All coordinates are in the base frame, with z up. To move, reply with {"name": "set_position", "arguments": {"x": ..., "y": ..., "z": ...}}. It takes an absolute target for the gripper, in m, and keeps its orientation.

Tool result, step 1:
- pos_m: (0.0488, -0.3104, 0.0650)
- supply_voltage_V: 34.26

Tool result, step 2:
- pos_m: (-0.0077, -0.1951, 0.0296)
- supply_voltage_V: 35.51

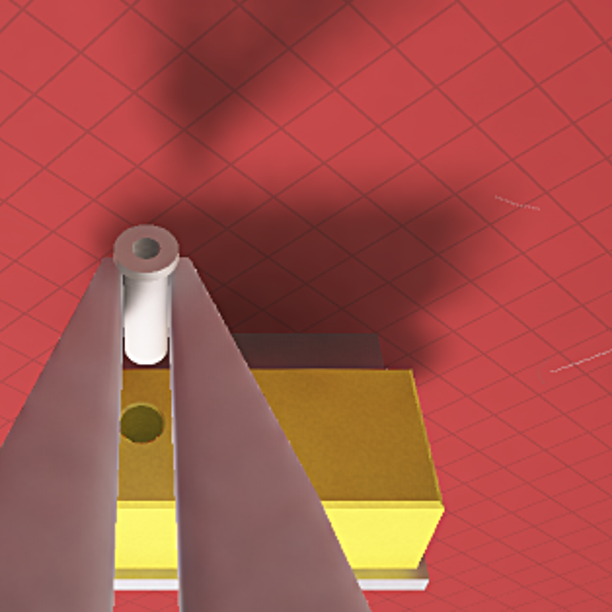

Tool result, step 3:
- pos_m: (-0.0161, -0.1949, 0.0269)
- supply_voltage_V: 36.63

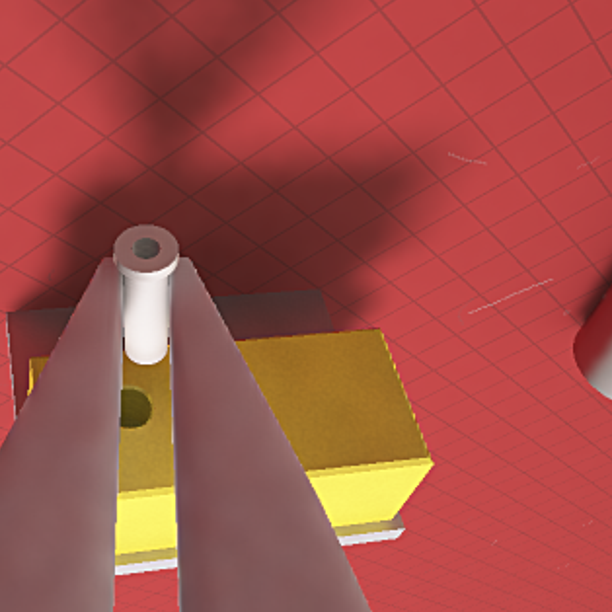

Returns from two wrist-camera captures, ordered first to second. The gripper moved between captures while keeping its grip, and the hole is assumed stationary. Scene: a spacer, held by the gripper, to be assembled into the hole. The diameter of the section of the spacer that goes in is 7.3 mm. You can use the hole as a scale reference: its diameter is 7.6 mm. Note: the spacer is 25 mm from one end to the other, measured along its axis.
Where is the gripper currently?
(-0.0161, -0.1949, 0.0269)

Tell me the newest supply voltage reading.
36.63 V
